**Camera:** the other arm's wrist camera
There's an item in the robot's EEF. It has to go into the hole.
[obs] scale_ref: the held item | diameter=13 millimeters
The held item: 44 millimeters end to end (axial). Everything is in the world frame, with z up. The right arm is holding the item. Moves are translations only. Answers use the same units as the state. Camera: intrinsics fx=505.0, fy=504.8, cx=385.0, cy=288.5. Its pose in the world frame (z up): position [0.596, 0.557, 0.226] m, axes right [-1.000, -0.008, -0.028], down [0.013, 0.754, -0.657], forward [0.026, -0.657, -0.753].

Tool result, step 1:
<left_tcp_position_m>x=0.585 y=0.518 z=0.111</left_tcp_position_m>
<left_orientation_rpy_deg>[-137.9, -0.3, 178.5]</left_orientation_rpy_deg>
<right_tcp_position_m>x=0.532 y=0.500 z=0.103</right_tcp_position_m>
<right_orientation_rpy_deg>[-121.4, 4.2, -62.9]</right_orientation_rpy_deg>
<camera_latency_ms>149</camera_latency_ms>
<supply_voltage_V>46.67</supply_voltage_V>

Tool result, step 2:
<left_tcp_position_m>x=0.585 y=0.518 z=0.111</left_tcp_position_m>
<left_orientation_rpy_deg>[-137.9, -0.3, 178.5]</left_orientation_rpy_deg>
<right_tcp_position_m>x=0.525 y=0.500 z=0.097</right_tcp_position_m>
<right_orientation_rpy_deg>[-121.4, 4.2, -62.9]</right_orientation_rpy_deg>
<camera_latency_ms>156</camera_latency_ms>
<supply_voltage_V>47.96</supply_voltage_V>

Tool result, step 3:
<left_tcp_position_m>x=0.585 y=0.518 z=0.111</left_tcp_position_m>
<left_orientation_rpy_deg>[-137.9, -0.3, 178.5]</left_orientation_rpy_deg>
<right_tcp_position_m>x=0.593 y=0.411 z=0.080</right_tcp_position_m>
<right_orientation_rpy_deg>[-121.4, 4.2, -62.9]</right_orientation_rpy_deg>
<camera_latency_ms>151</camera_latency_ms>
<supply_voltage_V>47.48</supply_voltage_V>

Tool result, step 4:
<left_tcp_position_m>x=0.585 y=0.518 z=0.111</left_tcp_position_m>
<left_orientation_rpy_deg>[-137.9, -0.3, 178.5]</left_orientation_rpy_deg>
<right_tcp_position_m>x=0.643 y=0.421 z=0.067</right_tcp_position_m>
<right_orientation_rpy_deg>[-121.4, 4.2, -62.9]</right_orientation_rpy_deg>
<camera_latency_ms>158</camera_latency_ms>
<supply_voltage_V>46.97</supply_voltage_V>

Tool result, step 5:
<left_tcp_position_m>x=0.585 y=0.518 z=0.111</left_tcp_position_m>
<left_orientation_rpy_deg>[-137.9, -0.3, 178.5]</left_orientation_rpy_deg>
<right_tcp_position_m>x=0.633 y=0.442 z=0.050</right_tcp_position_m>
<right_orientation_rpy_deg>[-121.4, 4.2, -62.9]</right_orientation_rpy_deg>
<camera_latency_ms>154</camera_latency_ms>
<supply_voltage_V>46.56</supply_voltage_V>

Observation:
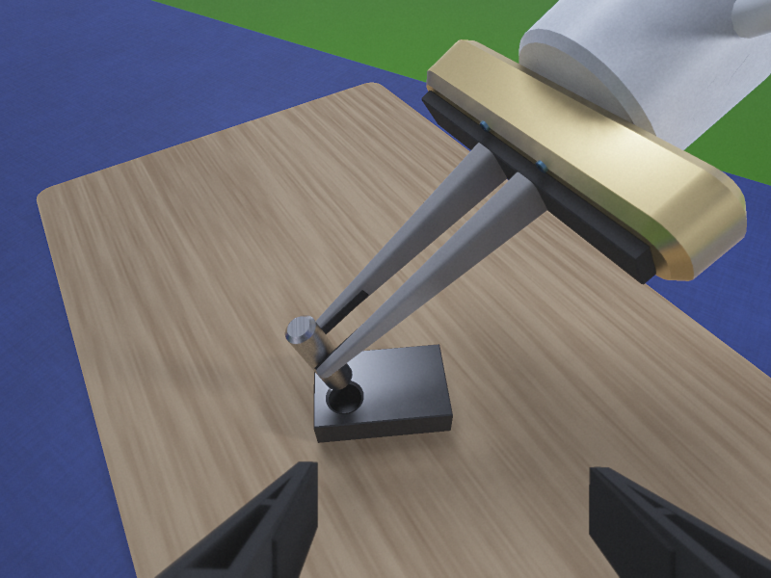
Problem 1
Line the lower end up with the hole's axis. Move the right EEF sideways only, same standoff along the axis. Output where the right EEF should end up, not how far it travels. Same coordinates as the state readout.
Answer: x=0.632 y=0.444 z=0.050
